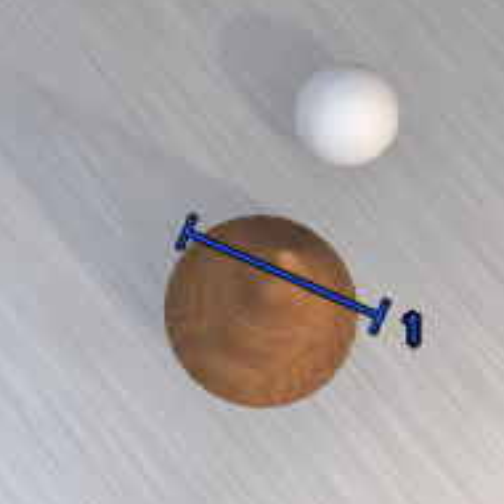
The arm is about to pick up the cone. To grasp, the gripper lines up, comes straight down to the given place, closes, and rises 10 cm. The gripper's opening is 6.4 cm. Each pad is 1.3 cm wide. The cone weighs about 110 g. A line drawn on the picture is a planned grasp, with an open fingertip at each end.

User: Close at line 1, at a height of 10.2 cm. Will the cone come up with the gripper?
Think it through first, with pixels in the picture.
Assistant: Open fingertips: (186, 232) and (379, 316)
Way in: clear.
The fingers overlap it by 1.6 cm from their tips.
Width at the pads: 1.4 cm
Once gripped, the pads press on it about 15° from head-on.
Weight: about 110 g
Center of mass: (266, 298), 0.1 cm horizontally from the middle of where it's gripped
The pads can hold that.
Answer: Yes
